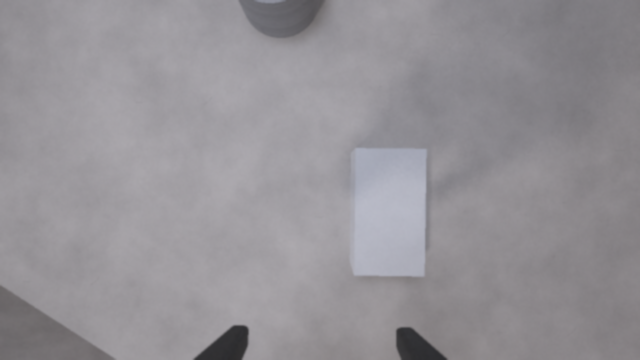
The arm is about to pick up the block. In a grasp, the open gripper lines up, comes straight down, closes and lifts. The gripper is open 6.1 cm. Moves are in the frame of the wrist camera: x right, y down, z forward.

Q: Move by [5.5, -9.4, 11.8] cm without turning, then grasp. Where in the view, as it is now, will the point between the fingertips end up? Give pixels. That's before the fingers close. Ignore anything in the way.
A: [387, 144]

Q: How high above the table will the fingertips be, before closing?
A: 2.2 cm

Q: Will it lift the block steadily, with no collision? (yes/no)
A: no
